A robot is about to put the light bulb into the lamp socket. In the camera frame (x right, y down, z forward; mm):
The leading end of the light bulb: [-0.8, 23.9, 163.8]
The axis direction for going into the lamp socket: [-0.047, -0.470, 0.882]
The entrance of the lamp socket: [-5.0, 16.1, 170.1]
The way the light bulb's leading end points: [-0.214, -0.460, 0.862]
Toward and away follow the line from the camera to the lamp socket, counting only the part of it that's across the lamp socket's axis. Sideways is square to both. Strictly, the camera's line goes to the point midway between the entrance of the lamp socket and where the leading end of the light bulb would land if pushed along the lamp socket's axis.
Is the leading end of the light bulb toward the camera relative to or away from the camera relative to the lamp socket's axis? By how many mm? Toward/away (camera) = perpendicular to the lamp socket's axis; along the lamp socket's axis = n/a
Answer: Away, 4.2 mm

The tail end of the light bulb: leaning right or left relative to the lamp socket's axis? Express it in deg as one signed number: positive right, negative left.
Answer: 10

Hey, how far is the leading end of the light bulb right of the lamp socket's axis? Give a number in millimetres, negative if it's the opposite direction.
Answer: 3.6
